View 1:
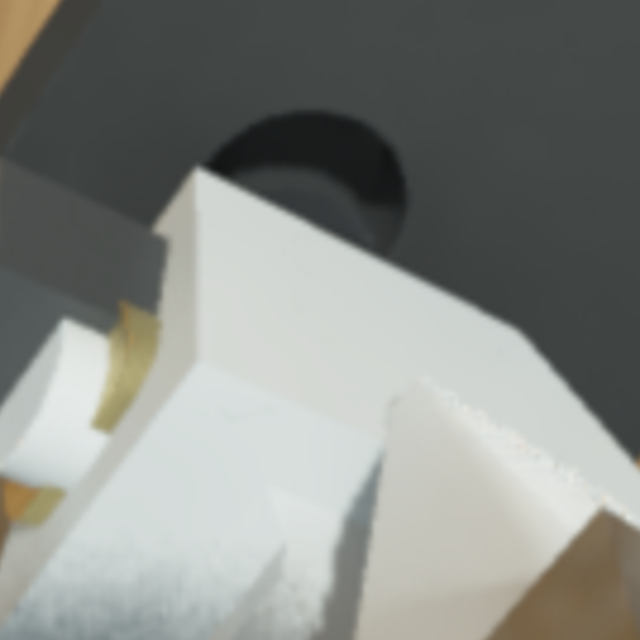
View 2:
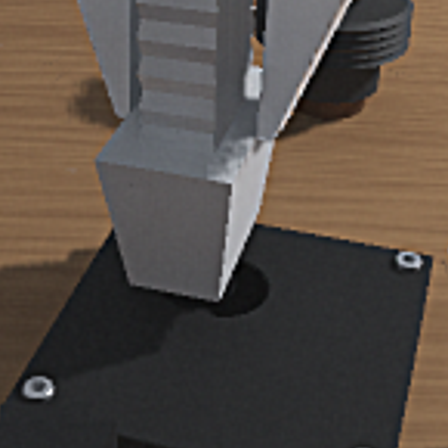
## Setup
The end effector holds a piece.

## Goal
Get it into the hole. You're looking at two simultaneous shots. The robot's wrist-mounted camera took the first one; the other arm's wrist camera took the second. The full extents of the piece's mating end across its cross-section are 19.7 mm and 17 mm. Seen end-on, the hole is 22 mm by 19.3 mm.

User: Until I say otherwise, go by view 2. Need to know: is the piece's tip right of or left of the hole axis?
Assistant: Left
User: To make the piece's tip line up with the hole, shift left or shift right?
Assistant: Right
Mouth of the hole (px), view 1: (301,214)
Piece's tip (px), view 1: (281,268)
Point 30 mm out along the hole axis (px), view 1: (374,441)
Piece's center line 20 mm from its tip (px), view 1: (322,414)
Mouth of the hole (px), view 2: (223,285)
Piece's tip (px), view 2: (197,284)
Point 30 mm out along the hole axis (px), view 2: (226,167)
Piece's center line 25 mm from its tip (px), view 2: (198,187)
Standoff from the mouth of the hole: 0.2 mm
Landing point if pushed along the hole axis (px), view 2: (197,285)
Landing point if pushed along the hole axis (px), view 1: (280,267)
